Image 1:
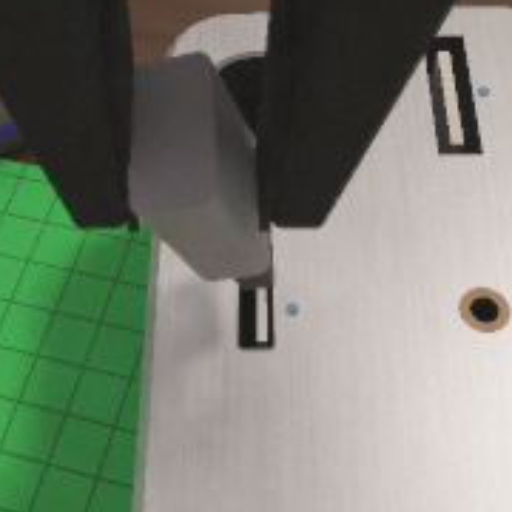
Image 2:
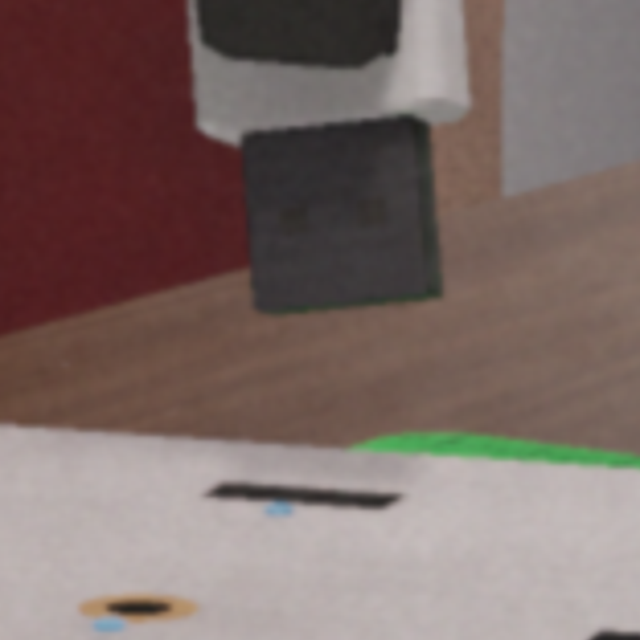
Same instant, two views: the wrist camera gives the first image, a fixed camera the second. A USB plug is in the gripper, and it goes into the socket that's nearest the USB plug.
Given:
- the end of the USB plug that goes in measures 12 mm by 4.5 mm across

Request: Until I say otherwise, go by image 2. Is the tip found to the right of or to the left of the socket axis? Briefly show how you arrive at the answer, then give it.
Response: Tip at [348, 305], socket at [303, 496]
Gap along the axis ≈ 13.2 mm
Pushed straight in, it lands at [347, 499]
Its miss has a component of 43.7 px to the right
Scale that way ≈ 15.08 px/mm
Offset = 43.7 / 15.08 = 2.9 mm
=> right

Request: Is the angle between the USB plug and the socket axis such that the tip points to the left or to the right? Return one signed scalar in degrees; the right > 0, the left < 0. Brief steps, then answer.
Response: Tip at [348, 305]
10 mm back along its center line: [337, 156]
If it were straight, that would be at [349, 156]
The difference has a component of 12.1 px to the left
At about 15.2 px/mm, that's 12.1 / 15.2 = 0.8 mm
Its top leans asin(0.8 / 10) = 5° that way, so its tip points to the right
=> +5

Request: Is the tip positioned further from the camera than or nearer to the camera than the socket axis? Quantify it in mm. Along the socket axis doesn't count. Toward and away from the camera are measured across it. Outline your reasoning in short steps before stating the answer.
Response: Image 2: tip at [348, 305], socket at [303, 496]
Image 1: tip at [256, 248], socket at [256, 309]
Let g be the gap along the axis, d the offset away from image 2's camera, and s the offset to the right in image 2
s ≈ 2.9 mm
In image 2 it looks 12.7 mm out along the axis: 0.98 g + 0.22 d = 12.7
In image 1 it looks 0.1 mm across the axis (right is positive): -0.96 d - 0.29 s = 0.1
Solving: g = 13.2 mm, d = -1.0 mm
=> nearer, 1.0 mm

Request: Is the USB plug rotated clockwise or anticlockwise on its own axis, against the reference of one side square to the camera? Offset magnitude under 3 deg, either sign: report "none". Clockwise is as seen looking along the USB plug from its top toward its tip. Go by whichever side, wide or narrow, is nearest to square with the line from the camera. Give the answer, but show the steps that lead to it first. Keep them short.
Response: Across its tip, its midline runs from [261, 314] to [436, 296]
Square to the camera, that would run from [257, 312] to [439, 298]
So it's rolled about 15° clockwise
=> clockwise

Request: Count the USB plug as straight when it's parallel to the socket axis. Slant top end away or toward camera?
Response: toward

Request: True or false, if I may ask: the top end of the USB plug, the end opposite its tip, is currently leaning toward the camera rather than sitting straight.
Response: False
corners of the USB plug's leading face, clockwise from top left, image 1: [238, 210], [270, 205], [275, 287], [243, 291]
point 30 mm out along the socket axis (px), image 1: [255, 198]
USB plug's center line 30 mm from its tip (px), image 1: [182, 148]
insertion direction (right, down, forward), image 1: [0.07, 0.46, 0.88]
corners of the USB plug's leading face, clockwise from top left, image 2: [251, 311], [427, 293], [445, 299], [271, 317]
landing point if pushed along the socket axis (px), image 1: [257, 291]

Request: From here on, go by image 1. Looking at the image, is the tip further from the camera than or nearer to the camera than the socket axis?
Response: further

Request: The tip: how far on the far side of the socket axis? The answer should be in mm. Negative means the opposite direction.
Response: +3.1

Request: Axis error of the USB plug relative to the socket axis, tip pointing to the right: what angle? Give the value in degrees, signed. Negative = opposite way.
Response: +14

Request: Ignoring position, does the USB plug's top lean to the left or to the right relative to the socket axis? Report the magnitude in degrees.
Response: left, 14 deg
